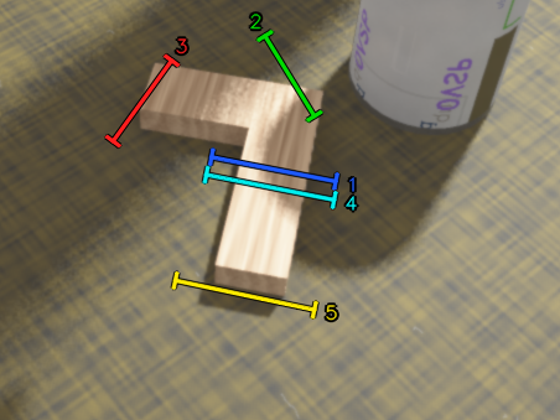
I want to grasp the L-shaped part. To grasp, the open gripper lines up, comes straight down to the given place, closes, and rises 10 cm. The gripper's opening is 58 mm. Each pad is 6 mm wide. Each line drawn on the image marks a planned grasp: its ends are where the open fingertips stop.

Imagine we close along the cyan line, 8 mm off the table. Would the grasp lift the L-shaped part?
Yes
